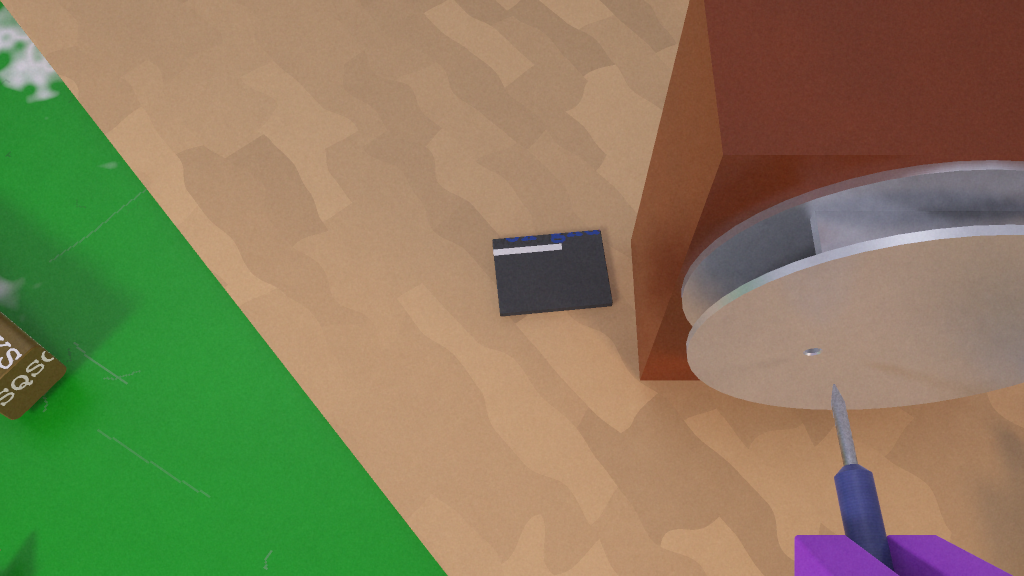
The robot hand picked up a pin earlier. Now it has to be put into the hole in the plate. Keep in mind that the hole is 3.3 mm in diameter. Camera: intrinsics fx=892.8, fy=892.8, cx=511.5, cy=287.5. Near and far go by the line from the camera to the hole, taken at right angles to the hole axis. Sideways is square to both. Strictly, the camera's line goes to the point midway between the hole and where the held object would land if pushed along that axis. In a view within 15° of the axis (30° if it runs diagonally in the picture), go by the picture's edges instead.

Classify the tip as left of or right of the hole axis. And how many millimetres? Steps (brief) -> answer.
Tip at [833, 384], hole at [813, 351]
Gap along the axis ≈ 7.6 mm
Pushed straight in, it lands at [828, 349]
Its miss has a component of 15.2 px right
Scale that way ≈ 5.04 px/mm
Offset = 15.2 / 5.04 = 3.0 mm
Answer: Right, 3.0 mm
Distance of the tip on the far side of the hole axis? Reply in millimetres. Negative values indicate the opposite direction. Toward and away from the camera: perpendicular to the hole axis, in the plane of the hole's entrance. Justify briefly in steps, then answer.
Tip at [833, 384], hole at [813, 351]
Gap along the axis ≈ 7.6 mm
Pushed straight in, it lands at [828, 349]
Its miss has a component of 0.2 px closer to the camera
Scale that way ≈ 1.72 px/mm
Offset = 0.2 / 1.72 = 0.1 mm
Answer: -0.1
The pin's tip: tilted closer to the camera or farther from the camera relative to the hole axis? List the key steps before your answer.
If it were straight, the pin would be seen about 71° from end-on
It's seen about 66° from end-on
Its rear end leans 71 - 66 = 5° closer to the camera, so its tip points farther from the camera
Answer: Farther
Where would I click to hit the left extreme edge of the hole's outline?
[804, 352]
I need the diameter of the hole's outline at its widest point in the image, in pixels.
16 px
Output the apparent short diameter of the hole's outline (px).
6 px
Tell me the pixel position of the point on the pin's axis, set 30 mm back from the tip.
[864, 529]
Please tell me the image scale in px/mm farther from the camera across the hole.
1.7
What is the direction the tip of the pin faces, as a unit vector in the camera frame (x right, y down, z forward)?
[0.00, -0.85, 0.53]
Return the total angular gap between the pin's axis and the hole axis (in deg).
6°
